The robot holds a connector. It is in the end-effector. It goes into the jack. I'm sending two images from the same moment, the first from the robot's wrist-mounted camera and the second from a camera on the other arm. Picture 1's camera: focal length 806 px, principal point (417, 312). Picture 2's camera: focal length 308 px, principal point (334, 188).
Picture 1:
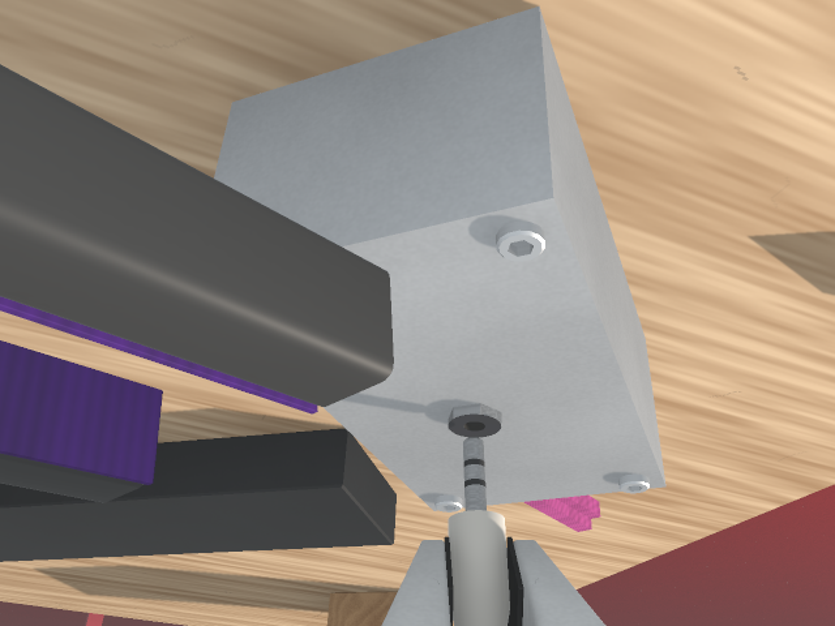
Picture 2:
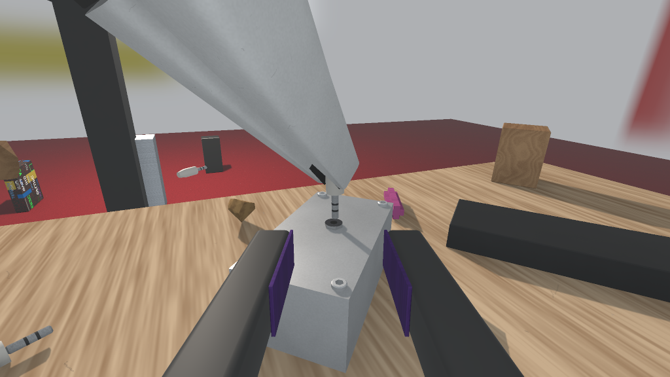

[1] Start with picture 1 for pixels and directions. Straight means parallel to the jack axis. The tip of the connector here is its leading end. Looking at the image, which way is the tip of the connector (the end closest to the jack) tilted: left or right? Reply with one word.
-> left

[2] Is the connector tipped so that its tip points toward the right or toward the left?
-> Its tip points toward the left.
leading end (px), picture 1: (473, 439)
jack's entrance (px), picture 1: (474, 426)
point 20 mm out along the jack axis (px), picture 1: (474, 542)
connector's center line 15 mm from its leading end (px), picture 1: (476, 526)
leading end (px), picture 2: (335, 218)
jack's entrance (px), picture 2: (333, 222)
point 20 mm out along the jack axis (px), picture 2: (334, 185)
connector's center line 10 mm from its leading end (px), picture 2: (335, 200)
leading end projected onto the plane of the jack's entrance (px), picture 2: (335, 222)
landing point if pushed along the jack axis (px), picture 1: (473, 428)
